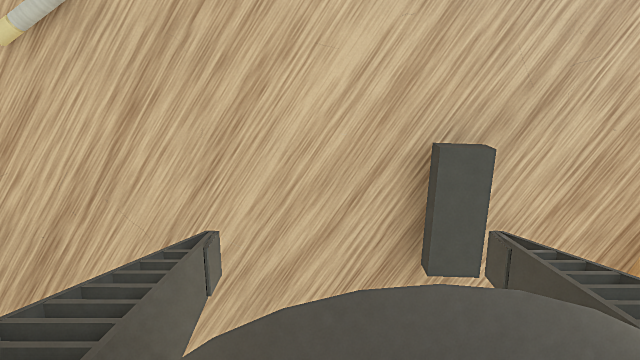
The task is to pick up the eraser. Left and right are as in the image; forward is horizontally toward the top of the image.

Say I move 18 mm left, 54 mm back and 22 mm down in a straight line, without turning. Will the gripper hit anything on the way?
No
